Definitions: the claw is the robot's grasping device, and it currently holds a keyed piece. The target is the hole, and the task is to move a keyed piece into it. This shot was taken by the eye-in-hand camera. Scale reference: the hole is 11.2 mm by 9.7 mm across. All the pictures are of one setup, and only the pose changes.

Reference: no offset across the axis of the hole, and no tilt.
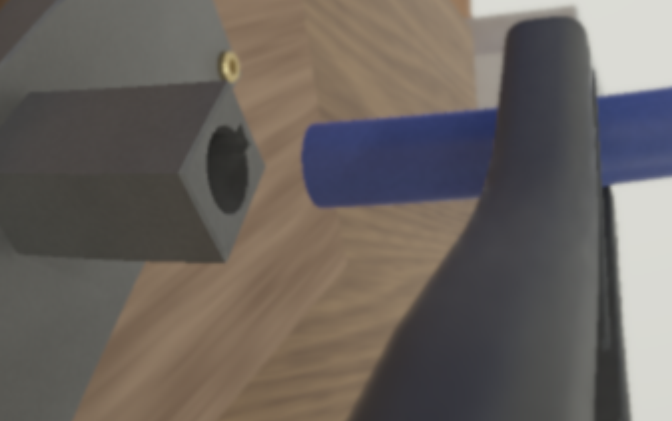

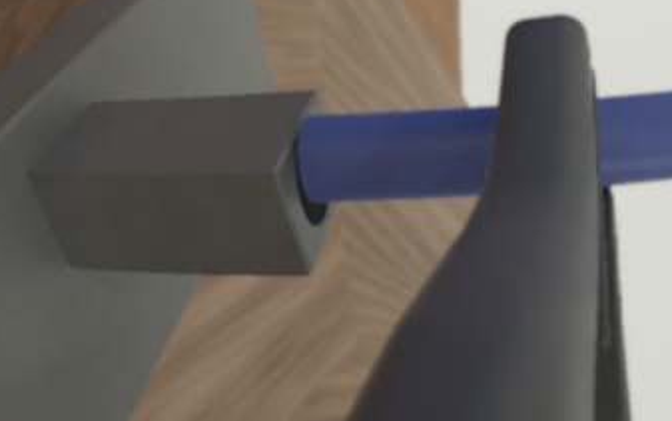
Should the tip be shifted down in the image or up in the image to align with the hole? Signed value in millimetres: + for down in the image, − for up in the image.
2.2

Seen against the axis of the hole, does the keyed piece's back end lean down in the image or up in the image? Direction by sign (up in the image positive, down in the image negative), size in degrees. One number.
-1

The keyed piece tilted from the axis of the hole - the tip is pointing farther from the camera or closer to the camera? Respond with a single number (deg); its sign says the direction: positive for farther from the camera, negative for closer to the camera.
-4

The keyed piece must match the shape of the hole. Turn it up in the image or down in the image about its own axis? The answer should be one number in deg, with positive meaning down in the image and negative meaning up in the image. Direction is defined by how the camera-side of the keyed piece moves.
0

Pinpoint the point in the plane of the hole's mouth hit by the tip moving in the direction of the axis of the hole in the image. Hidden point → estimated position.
[305, 158]
